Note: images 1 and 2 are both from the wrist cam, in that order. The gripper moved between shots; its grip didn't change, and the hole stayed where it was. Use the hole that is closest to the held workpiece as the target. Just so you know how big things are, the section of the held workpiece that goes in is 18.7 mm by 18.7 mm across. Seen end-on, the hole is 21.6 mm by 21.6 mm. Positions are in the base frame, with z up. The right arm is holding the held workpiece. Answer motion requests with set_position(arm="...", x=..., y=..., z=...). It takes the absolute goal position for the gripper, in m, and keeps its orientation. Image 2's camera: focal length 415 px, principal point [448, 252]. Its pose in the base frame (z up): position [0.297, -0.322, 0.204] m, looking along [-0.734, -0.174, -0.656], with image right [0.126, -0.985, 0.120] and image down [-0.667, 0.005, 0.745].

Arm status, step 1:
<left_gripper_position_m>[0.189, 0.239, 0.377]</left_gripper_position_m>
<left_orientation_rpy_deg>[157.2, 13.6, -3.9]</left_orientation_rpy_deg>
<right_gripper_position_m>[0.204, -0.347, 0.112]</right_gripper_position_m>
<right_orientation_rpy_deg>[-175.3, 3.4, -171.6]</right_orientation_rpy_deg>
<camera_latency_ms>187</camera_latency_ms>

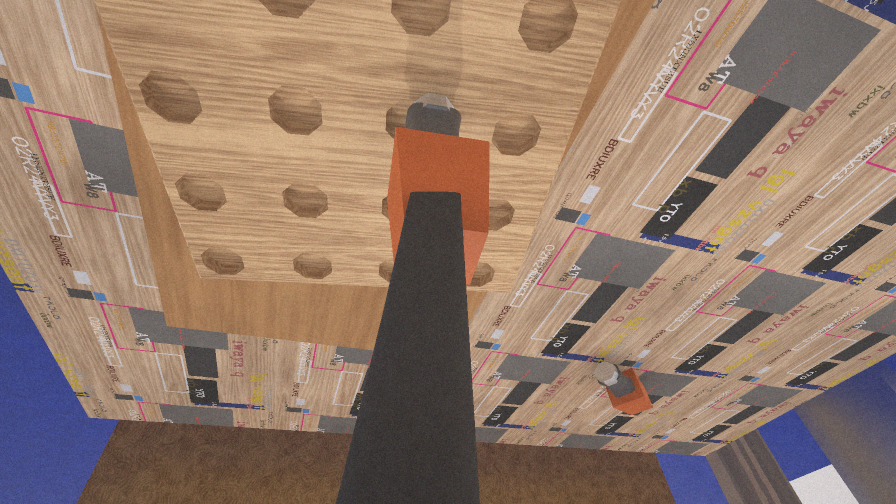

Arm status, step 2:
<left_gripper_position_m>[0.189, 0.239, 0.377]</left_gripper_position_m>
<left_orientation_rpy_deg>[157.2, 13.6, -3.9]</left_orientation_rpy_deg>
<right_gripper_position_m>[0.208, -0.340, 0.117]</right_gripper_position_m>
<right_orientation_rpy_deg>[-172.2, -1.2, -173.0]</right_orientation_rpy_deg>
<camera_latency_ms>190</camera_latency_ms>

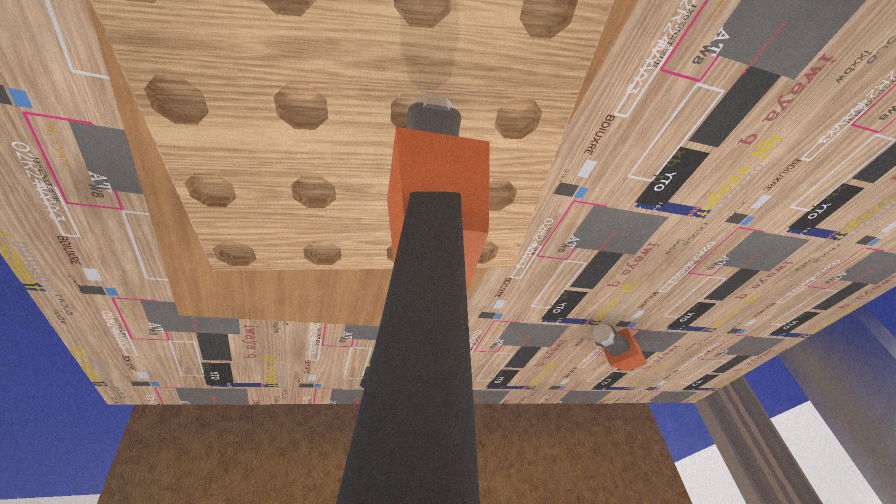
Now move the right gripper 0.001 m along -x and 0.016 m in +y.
set_position(arm="right", x=0.207, y=-0.324, z=0.117)

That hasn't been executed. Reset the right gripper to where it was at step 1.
set_position(arm="right", x=0.204, y=-0.347, z=0.112)

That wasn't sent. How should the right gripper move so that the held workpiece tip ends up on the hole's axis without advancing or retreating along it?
set_position(arm="right", x=0.202, y=-0.333, z=0.117)
